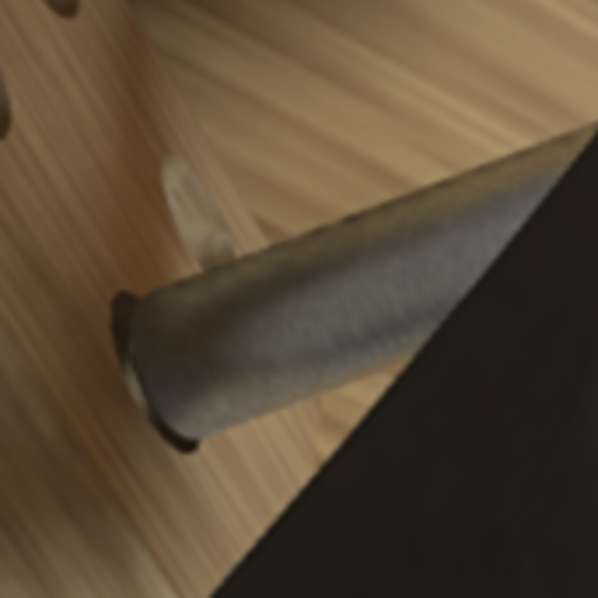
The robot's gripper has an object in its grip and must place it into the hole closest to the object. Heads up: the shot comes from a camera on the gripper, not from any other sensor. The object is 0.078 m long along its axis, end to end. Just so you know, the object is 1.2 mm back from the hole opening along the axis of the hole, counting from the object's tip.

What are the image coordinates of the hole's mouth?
(157, 371)

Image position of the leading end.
(172, 366)

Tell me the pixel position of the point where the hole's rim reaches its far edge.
(183, 359)

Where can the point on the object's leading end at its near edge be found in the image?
(137, 381)

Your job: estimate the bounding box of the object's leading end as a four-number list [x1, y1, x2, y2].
[129, 300, 212, 433]

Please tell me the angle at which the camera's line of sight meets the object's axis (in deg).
61

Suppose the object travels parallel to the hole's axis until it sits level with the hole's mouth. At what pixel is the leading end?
(157, 373)

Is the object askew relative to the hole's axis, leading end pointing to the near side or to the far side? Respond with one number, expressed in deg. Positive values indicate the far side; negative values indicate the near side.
11

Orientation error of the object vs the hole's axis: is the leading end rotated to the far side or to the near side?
far side

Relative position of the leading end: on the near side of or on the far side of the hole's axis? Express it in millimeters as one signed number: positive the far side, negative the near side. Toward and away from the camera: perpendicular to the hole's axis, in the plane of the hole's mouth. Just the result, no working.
0

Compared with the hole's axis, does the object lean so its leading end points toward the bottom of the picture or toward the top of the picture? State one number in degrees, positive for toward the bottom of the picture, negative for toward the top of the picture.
-4

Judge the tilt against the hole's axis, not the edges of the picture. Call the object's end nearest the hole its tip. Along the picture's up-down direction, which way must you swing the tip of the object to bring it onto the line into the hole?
Downward
